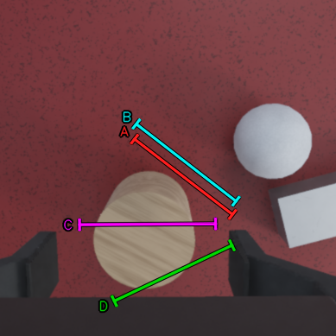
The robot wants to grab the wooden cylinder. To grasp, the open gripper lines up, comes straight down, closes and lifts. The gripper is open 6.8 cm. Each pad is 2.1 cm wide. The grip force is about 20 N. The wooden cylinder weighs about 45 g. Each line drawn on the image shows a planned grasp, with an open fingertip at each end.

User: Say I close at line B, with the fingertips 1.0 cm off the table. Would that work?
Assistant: No.
